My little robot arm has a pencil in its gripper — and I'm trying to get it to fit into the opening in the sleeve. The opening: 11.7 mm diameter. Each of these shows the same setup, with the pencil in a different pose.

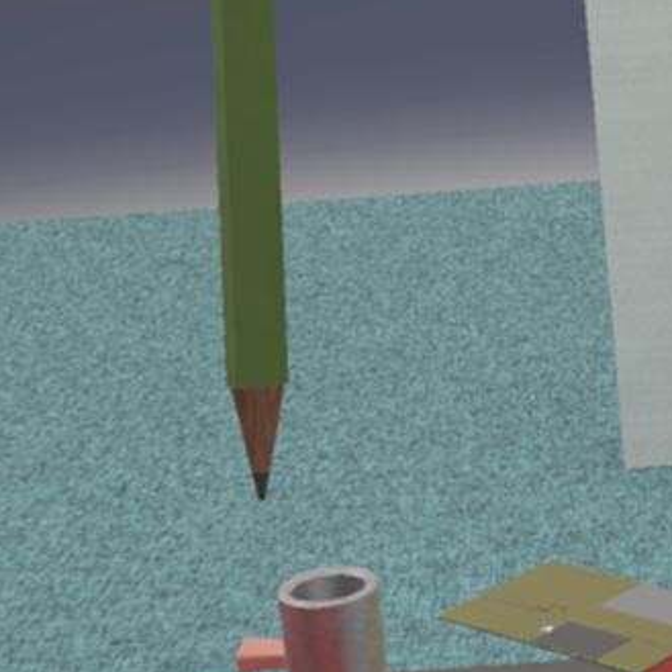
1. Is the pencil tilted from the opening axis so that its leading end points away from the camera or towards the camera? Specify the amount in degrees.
11 degrees towards
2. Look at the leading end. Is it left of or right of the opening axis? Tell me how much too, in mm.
8.4 mm left

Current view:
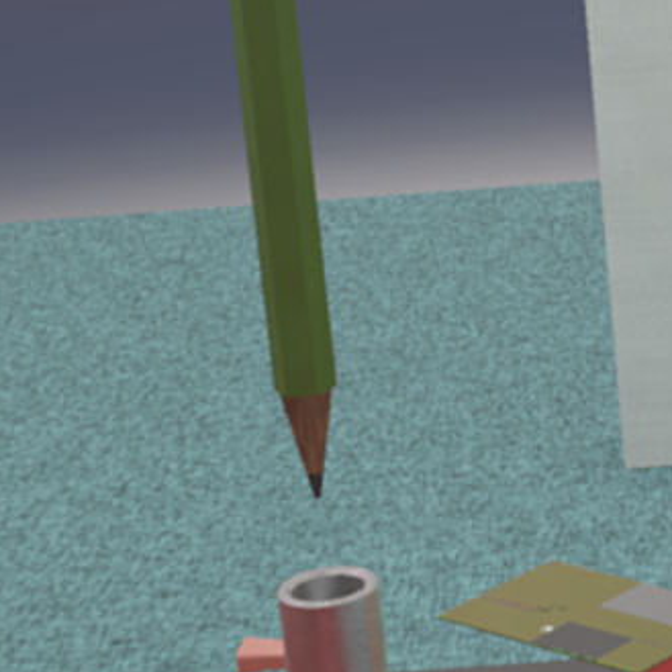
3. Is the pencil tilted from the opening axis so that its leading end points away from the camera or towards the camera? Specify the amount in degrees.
0 degrees
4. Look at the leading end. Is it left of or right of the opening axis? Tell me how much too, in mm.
0.0 mm
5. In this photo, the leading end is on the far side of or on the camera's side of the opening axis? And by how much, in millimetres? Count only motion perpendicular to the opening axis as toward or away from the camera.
0.0 mm

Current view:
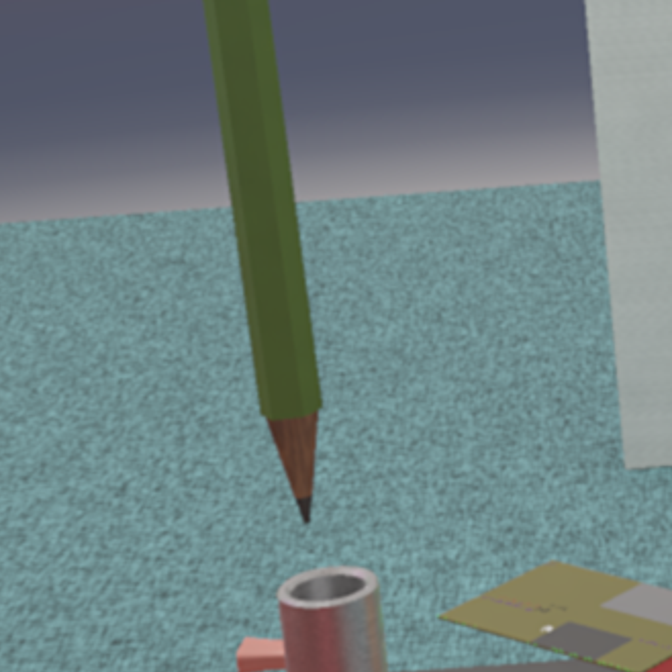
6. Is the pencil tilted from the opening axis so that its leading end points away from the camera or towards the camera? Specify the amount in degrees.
3 degrees towards
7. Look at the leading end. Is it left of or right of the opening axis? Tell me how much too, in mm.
2.1 mm left
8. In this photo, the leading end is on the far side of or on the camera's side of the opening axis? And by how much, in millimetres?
1.5 mm to the camera's side

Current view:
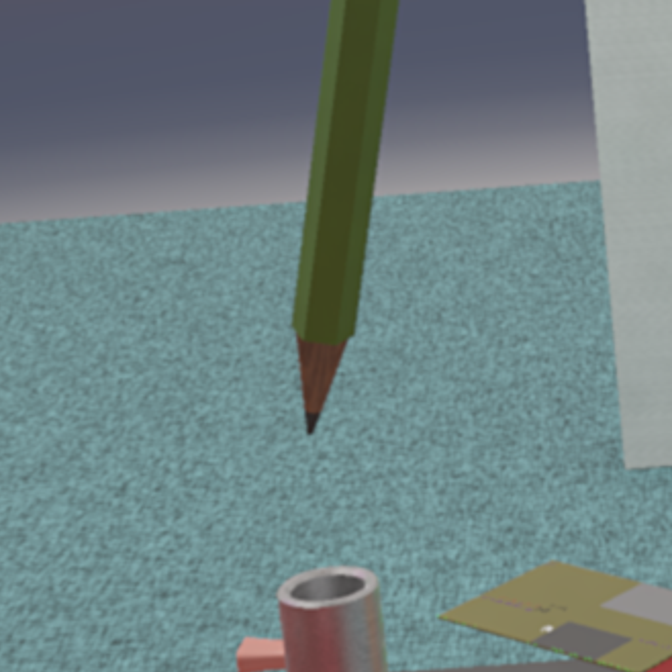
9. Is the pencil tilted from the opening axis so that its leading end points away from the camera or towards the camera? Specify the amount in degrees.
12 degrees away
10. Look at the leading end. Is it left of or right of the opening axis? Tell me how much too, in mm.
0.1 mm left
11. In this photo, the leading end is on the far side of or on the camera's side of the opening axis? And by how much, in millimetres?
0.4 mm to the far side

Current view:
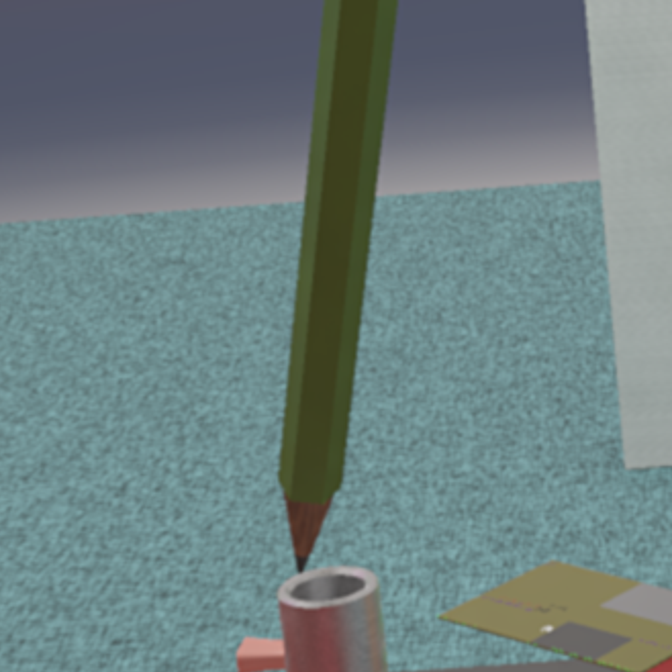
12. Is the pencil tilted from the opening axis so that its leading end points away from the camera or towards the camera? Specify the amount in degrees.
23 degrees away
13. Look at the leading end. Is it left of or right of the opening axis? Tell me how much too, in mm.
3.9 mm left
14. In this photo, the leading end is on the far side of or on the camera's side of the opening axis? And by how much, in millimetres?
2.6 mm to the camera's side

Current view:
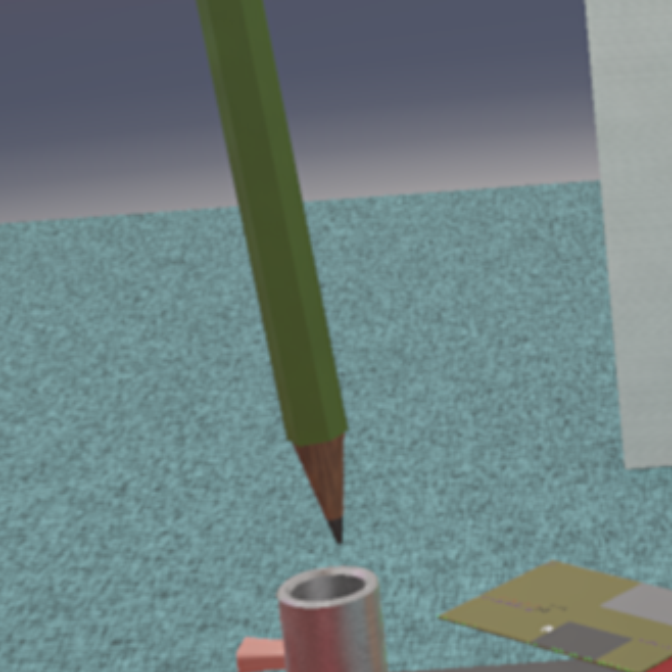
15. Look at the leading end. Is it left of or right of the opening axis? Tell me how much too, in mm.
2.5 mm right
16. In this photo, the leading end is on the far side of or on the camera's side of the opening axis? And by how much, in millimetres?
1.8 mm to the camera's side
